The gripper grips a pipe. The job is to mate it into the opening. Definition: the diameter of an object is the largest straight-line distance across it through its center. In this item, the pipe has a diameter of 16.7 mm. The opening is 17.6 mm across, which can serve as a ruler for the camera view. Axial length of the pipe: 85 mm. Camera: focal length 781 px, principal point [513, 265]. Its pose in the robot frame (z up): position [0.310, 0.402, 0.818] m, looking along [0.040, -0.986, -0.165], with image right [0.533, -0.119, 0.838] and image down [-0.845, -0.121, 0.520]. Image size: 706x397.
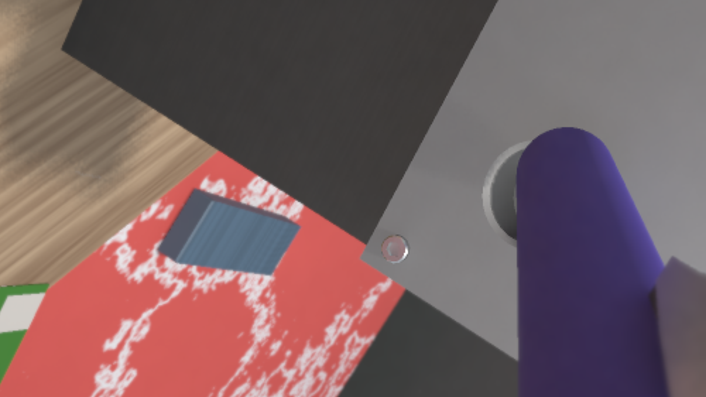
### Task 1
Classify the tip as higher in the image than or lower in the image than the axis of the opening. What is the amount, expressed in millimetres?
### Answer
higher, 3.2 mm

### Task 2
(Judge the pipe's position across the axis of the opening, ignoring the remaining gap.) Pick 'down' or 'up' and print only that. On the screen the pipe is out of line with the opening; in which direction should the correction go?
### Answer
down

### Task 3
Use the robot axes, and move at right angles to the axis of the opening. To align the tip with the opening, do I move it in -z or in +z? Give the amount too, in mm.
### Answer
-z, 3.6 mm

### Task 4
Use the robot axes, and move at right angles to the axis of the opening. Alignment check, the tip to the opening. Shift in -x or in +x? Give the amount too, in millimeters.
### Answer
-x, 5.7 mm

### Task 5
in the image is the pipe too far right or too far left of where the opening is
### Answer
too far right

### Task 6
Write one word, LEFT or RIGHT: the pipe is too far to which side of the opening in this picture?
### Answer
RIGHT

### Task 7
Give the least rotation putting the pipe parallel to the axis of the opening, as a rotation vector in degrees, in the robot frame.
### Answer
[-20, -4, -9]

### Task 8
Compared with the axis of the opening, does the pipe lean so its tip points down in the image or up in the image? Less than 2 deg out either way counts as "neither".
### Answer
up

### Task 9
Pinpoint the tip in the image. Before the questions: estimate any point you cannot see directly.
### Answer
[565, 176]

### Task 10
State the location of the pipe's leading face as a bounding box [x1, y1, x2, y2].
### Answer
[516, 127, 614, 222]

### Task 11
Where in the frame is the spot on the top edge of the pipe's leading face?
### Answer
[567, 127]

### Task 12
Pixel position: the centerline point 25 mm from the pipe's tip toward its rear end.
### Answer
[576, 224]

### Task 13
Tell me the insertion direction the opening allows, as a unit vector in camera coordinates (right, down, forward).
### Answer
[0.23, -0.07, 0.97]

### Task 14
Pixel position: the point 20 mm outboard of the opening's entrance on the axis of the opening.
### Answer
[508, 193]

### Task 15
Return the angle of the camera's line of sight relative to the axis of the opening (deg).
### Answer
12 deg

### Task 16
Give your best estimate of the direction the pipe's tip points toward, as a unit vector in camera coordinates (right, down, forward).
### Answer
[0.00, -0.37, 0.93]

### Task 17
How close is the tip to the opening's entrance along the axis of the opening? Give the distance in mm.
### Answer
Hard to tell from nearly end-on: probably 0 to 7 mm. A look from the side would settle it.

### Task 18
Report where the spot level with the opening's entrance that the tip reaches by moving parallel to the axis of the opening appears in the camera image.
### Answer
[570, 177]

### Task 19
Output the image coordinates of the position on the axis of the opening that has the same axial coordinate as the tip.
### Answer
[530, 195]
